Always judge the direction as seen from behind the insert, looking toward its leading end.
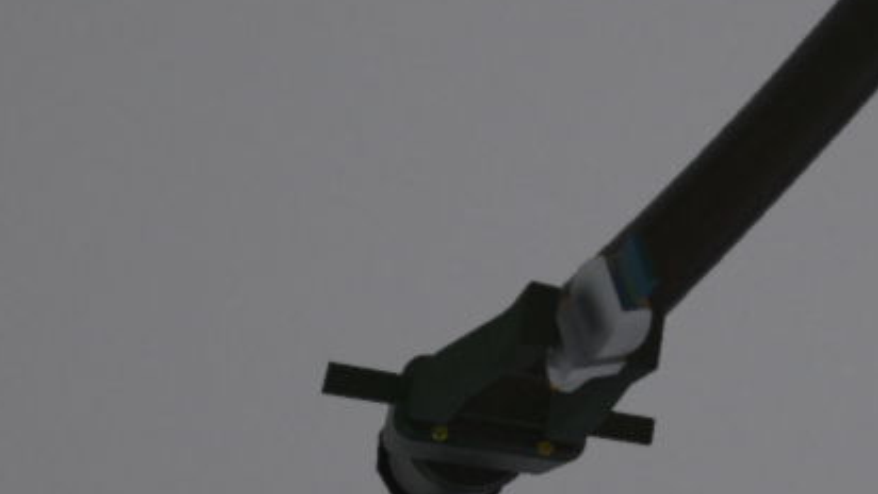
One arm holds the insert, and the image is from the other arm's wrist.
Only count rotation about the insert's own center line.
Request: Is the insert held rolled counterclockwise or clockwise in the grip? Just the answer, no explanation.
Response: Clockwise

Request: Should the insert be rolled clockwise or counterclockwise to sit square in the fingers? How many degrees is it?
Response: Counterclockwise, 22.1°
